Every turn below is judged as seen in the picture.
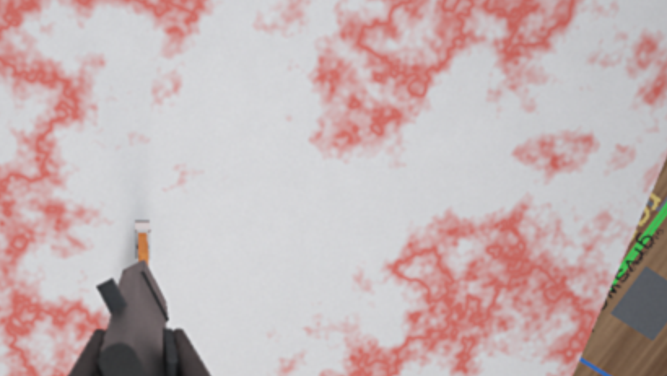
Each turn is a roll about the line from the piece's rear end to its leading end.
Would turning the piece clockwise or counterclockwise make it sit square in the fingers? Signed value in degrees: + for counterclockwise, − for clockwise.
-27

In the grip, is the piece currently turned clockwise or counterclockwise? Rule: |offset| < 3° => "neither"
Counterclockwise
